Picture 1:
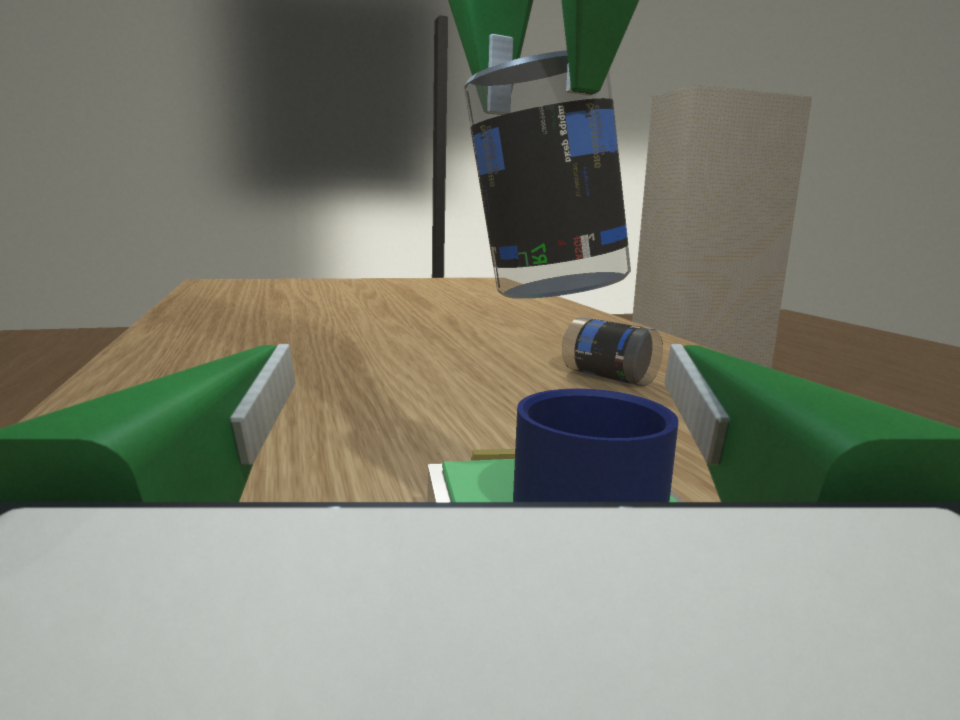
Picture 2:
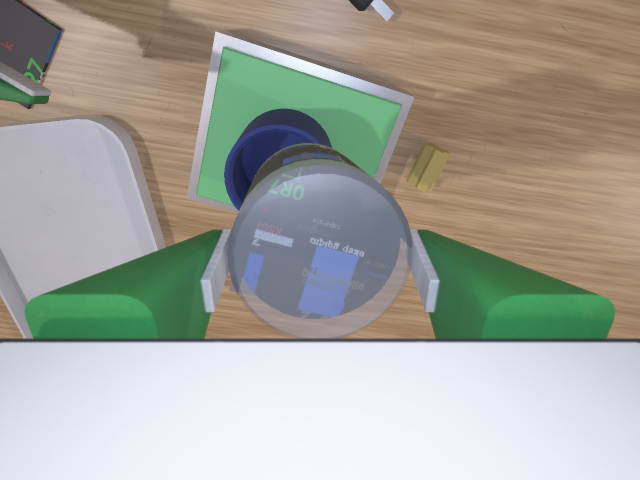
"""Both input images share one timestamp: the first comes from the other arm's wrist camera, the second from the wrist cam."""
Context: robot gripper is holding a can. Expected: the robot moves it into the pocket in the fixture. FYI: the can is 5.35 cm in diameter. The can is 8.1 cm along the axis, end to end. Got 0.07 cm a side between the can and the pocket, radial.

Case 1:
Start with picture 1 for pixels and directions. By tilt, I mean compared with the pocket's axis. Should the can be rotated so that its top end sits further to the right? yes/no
yes

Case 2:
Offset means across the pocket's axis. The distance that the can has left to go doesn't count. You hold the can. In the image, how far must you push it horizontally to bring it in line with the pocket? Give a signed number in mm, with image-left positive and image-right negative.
-16.4 mm

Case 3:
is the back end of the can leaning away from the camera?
no

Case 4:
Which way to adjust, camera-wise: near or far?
Near.

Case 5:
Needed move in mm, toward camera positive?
9.6 mm
